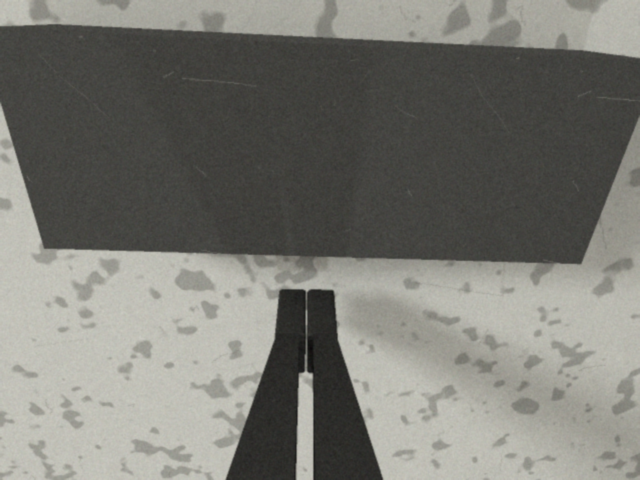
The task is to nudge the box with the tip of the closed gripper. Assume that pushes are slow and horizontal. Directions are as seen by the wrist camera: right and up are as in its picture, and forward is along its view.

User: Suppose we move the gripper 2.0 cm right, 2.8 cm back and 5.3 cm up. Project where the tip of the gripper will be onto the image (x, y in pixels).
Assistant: [386, 103]

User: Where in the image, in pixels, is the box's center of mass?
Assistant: [322, 146]

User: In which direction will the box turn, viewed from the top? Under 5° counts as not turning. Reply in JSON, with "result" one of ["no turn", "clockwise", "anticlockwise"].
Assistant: {"result": "anticlockwise"}
